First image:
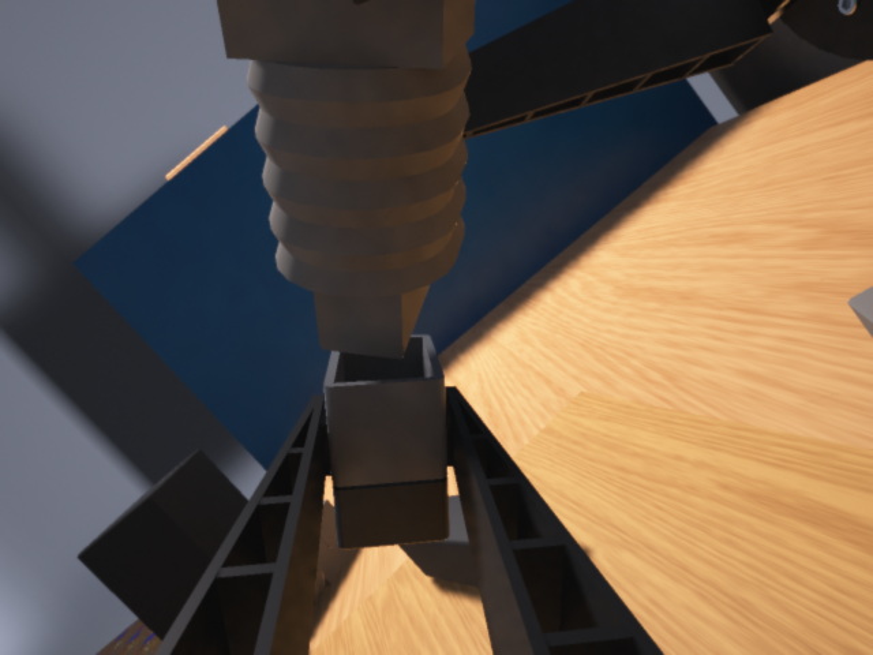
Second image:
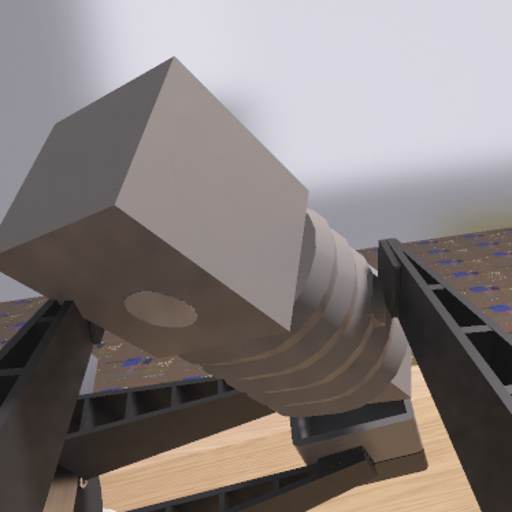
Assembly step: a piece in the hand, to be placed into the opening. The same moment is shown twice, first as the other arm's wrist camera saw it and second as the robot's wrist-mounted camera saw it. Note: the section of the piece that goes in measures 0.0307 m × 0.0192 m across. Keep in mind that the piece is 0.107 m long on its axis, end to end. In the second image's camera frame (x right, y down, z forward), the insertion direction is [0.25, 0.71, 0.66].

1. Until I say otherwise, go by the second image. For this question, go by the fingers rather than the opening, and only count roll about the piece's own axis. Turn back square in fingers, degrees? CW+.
-16°
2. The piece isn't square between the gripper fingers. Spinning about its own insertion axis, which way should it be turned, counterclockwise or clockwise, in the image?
counterclockwise
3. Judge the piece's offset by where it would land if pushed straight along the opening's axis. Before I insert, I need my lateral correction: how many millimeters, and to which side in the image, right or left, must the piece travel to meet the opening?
7.9 mm, left
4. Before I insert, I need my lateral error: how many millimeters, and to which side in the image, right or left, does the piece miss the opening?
7.9 mm, right
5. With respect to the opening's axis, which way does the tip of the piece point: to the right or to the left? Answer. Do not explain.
Right
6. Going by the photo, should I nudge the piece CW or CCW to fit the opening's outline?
Nudge it 17° CCW.
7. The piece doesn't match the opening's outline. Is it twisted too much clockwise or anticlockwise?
clockwise
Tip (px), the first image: (379, 319)
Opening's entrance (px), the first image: (383, 357)
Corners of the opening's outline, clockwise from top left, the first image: (341, 341), (422, 336), (435, 376), (333, 383)
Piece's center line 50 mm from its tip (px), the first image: (368, 108)
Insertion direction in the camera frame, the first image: [0.03, 0.97, 0.25]
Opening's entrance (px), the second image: (346, 392)
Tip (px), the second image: (366, 373)
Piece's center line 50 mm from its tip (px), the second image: (264, 296)
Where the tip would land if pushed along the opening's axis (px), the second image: (371, 385)
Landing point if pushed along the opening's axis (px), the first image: (380, 347)
